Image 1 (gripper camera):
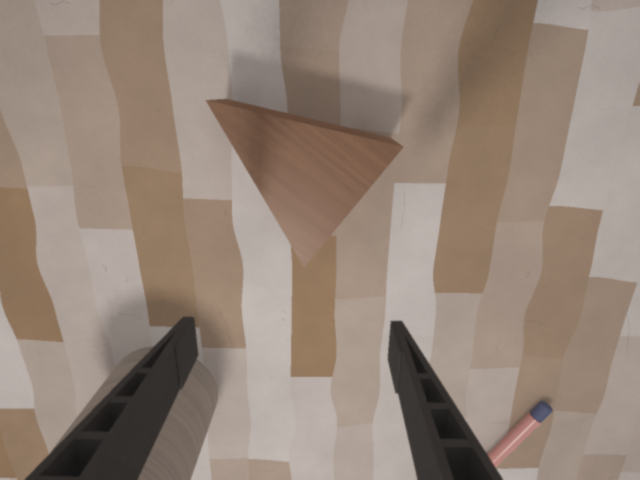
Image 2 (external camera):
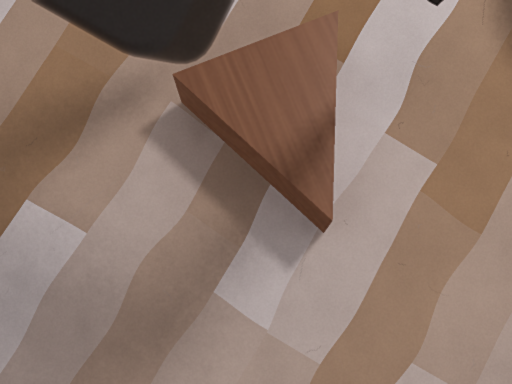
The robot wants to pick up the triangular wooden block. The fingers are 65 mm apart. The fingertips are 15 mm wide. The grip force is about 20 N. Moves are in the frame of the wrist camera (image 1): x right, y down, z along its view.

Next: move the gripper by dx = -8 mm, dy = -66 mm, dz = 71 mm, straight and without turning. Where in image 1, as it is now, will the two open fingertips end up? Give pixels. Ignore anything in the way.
(223, 174) and (350, 176)

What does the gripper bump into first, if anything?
The triangular wooden block

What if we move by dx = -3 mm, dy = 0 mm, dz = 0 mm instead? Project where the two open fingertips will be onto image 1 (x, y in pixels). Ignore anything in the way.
(186, 336) and (378, 340)

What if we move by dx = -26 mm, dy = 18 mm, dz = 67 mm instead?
(186, 341) and (314, 343)

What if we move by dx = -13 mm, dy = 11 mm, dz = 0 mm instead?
(158, 369) and (350, 373)

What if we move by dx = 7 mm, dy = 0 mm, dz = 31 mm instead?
(236, 318) and (392, 321)

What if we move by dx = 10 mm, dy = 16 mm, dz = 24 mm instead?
(239, 361) and (403, 365)

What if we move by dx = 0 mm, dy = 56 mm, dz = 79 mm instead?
(241, 406) and (363, 408)
